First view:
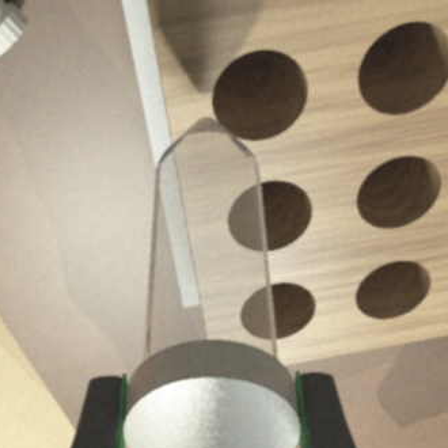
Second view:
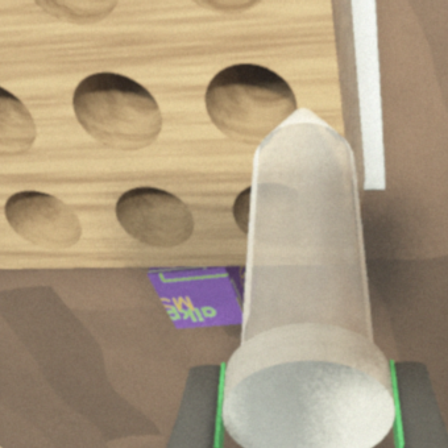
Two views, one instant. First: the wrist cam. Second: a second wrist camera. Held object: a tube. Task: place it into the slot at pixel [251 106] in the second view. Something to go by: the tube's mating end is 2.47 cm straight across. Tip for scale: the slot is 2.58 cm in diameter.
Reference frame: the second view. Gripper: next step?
Swing the tube's tail end 6° left and 4° farther from the camera, pivoting on its leading end. Move the tube 14 mm left and 6 mm farther from the camera. Then guide it straight in.
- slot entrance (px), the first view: (260, 97)
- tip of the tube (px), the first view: (206, 127)
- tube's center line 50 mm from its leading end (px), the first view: (208, 254)
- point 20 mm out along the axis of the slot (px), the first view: (274, 134)
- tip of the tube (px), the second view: (303, 118)
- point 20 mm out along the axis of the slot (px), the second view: (238, 149)
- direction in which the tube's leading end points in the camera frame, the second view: [0.00, -0.72, 0.70]
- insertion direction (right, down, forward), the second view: [0.12, -0.74, 0.66]
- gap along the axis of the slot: 9 mm
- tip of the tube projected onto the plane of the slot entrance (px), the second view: (306, 100)
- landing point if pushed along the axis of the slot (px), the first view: (202, 111)
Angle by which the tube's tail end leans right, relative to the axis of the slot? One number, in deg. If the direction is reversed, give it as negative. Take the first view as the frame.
-7
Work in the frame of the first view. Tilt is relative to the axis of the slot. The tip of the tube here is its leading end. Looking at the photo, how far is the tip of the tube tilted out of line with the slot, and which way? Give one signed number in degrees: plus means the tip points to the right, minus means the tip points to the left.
7°
